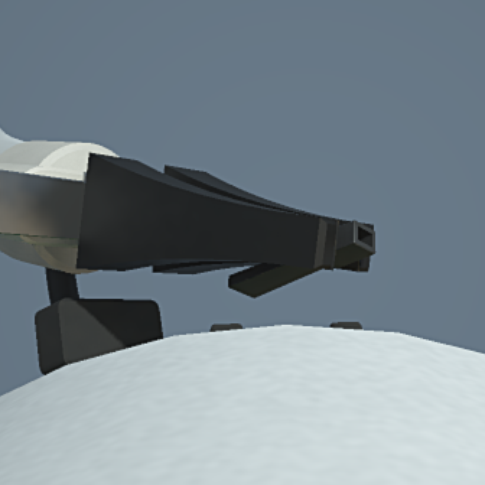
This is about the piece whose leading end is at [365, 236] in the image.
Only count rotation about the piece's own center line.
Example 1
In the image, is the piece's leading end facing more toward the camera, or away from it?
toward
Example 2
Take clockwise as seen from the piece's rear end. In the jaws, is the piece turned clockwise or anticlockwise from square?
anticlockwise
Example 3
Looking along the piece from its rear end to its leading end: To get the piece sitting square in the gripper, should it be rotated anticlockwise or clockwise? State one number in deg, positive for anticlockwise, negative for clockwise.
-18
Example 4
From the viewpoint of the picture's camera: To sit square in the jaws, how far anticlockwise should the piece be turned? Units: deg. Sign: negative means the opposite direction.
+18
